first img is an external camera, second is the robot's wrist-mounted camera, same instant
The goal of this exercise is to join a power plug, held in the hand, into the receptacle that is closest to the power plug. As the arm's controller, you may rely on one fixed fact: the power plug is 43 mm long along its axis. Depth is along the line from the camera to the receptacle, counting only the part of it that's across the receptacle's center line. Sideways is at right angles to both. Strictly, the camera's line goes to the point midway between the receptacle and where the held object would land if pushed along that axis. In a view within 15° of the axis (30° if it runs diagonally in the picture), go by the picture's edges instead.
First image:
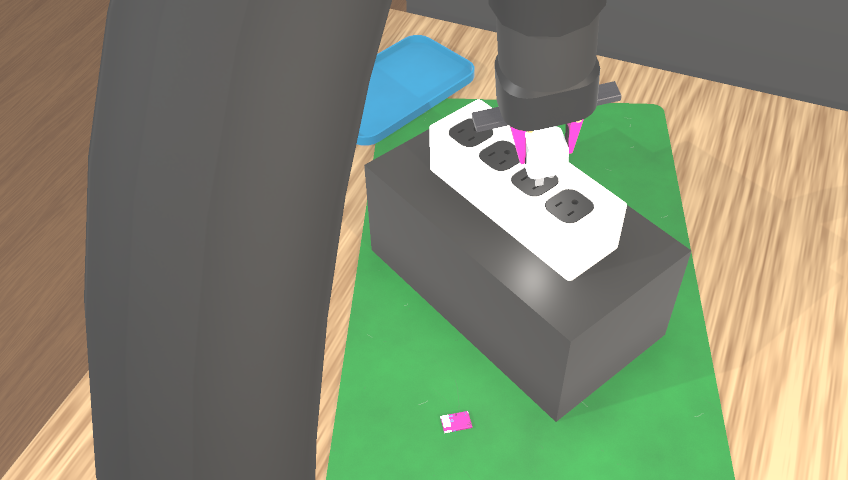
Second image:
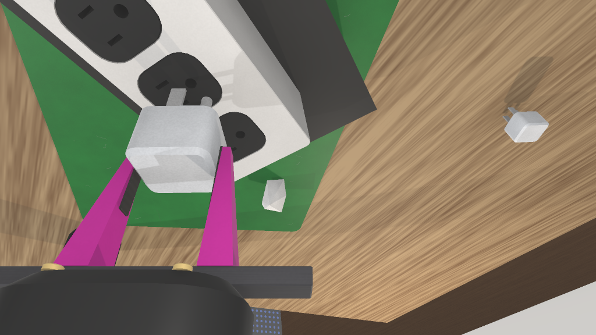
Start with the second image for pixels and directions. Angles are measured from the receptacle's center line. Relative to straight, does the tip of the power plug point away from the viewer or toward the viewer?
toward
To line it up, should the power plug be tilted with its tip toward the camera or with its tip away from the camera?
Tilt it 9° with its tip away from the camera.
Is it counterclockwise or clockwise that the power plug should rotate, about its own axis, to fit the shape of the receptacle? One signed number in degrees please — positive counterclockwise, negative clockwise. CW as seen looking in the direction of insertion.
29
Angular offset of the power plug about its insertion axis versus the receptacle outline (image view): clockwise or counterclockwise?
clockwise
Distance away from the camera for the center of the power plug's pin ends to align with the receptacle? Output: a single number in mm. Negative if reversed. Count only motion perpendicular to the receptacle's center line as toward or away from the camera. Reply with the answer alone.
-1
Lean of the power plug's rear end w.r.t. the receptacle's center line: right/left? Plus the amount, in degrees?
Left, 2 deg
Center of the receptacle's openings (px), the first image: (534, 179)
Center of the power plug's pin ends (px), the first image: (543, 177)
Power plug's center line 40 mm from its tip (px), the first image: (545, 144)
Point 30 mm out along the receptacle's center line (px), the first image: (537, 150)
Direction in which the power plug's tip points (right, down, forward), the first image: [0.08, 0.56, 0.82]
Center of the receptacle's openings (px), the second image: (181, 89)
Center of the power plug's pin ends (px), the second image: (194, 99)
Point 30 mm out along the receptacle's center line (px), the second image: (171, 131)
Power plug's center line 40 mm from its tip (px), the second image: (176, 170)
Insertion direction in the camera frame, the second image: [-0.12, -0.72, 0.69]
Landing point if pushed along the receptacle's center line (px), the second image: (195, 94)
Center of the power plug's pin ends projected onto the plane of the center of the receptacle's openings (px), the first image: (543, 181)
